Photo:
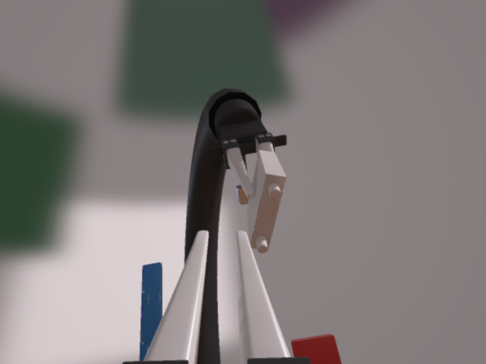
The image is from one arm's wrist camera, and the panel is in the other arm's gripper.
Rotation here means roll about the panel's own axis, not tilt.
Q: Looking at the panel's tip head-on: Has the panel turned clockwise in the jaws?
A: yes
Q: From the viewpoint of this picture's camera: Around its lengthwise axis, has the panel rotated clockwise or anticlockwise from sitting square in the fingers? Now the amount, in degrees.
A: clockwise, 18°
